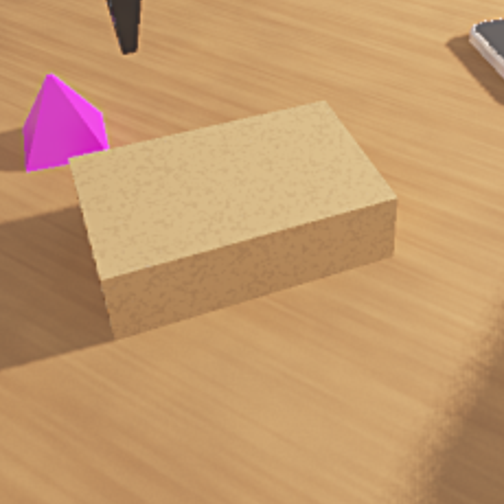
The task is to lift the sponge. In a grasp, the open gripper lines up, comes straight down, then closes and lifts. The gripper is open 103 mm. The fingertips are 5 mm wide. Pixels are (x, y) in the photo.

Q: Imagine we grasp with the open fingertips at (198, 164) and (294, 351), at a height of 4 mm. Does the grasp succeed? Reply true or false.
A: true
